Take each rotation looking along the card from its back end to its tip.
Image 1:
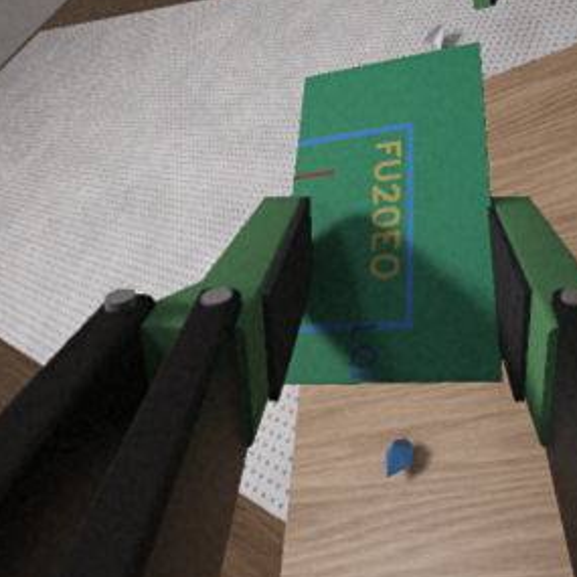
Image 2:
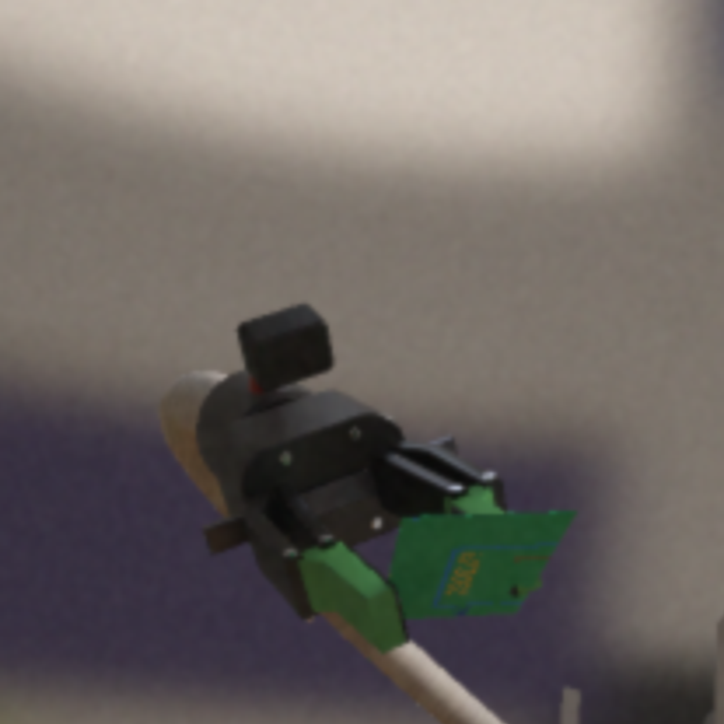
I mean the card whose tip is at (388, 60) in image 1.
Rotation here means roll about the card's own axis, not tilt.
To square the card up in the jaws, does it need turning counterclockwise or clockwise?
clockwise

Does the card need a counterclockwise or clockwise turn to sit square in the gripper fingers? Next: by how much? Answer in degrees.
clockwise, 20 degrees
